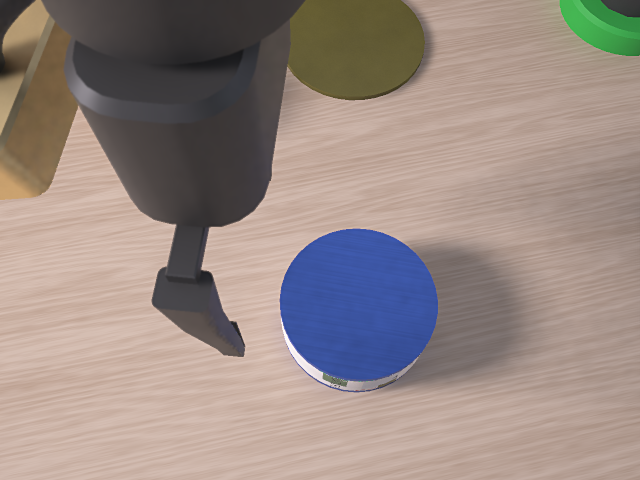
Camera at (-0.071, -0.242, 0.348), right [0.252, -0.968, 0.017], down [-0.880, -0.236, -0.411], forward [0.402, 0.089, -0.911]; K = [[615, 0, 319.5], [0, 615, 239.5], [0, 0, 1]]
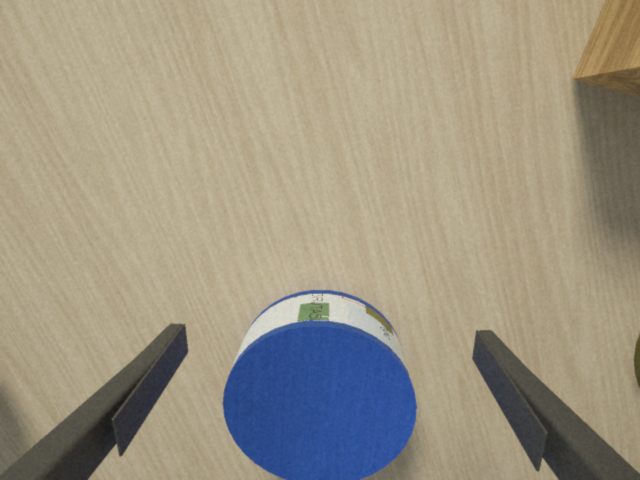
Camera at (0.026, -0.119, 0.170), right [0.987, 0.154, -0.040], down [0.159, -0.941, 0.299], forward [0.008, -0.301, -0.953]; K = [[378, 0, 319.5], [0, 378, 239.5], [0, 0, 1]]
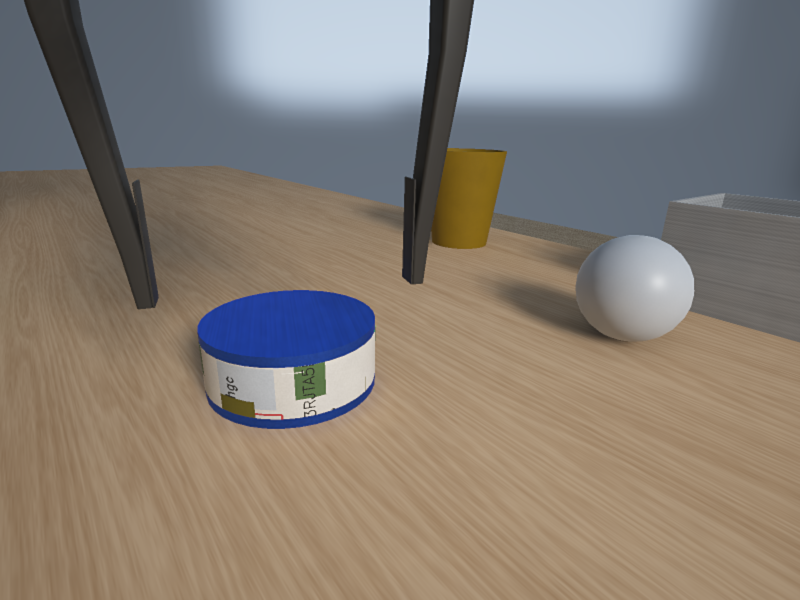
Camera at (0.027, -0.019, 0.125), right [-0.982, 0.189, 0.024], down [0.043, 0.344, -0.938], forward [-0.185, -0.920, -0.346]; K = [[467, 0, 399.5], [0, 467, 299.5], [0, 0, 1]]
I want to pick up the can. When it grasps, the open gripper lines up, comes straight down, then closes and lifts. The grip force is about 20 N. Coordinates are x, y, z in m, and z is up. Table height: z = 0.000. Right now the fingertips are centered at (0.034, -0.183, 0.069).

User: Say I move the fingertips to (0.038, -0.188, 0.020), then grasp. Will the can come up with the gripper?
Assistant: No

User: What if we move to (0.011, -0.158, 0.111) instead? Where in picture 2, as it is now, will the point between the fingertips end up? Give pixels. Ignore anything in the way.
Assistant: (221, 331)

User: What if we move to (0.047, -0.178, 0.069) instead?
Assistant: (373, 333)

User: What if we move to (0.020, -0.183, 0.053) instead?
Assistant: (290, 309)
